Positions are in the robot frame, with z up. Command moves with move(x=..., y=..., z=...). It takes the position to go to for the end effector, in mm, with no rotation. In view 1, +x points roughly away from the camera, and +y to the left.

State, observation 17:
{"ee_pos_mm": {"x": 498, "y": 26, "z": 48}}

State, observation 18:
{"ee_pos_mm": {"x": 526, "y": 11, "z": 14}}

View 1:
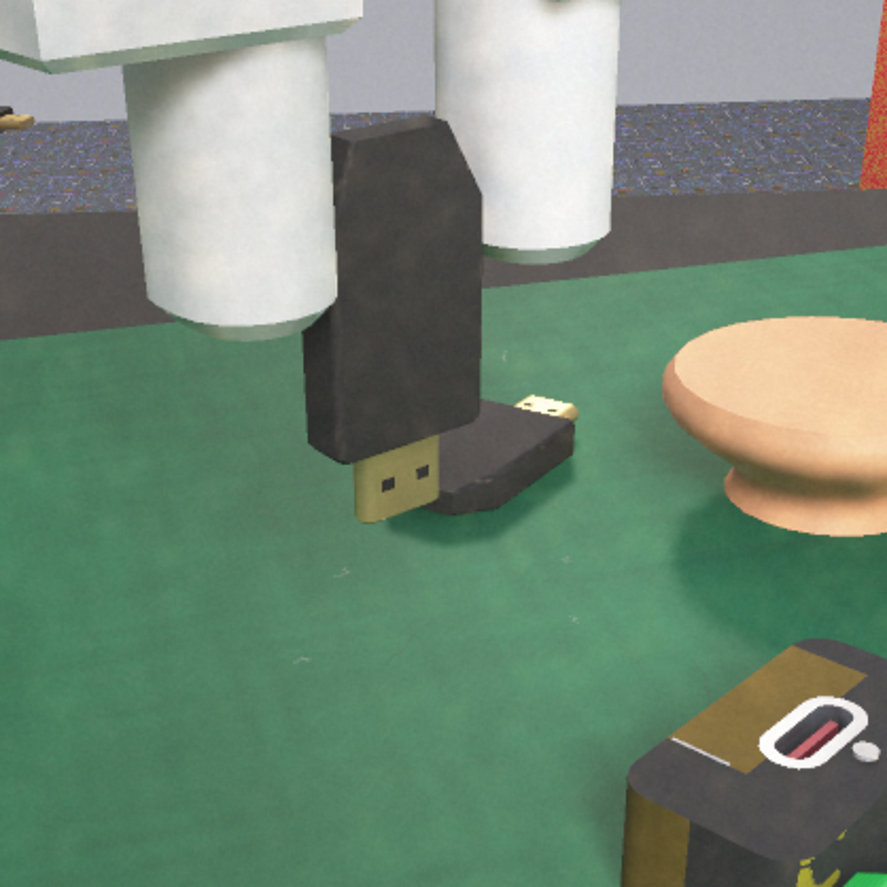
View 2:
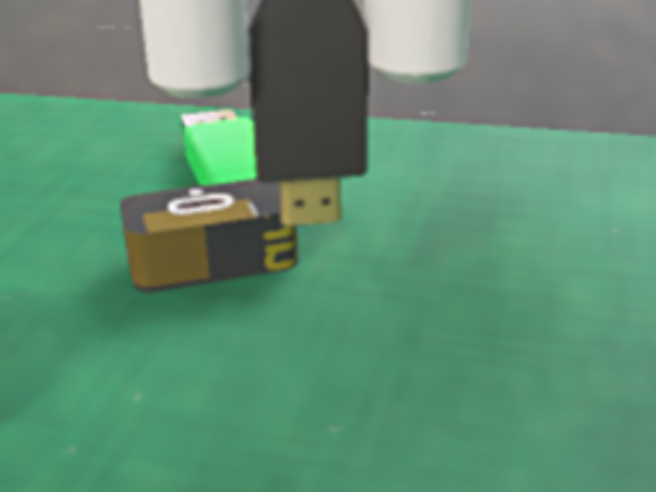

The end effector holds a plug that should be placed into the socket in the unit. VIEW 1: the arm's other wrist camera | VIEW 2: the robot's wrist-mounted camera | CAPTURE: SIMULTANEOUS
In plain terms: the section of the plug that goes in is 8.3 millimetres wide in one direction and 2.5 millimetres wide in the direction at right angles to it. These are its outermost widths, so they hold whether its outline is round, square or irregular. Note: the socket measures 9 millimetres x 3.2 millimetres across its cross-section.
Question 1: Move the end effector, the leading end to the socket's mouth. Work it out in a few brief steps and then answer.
Now at {"x": 526, "y": 11, "z": 14}
Move by {"x": -13, "y": -35, "z": -12}
x: 526 - 13 = 513
y: 11 - 35 = -24
z: 14 - 12 = 2
=> move(x=513, y=-24, z=2)

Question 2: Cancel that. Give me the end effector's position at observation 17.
{"x": 498, "y": 26, "z": 48}

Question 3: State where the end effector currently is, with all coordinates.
{"x": 526, "y": 11, "z": 14}
